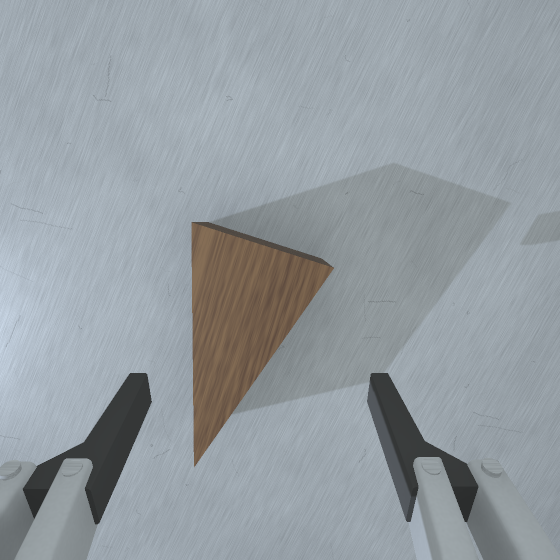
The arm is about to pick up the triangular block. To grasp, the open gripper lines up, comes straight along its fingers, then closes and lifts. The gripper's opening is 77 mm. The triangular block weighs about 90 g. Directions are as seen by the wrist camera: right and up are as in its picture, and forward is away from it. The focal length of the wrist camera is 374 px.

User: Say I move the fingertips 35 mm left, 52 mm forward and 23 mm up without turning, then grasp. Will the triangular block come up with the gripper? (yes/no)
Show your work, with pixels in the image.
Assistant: Open fingertips: [115, 311] and [273, 311]
Their height above the table: 24 mm
Way in: a finger hits the triangular block at [278, 346].
Answer: no

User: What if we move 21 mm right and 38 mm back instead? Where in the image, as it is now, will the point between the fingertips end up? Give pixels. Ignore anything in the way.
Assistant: [335, 432]

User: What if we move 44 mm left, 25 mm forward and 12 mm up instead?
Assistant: [157, 342]

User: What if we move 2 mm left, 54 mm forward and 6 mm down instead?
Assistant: [262, 368]

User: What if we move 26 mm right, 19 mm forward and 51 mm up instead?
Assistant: [326, 247]

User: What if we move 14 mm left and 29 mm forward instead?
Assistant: [231, 368]

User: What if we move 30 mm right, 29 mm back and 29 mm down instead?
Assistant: [362, 523]

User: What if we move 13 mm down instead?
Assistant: [258, 425]

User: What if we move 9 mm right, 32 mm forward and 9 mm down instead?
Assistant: [285, 387]
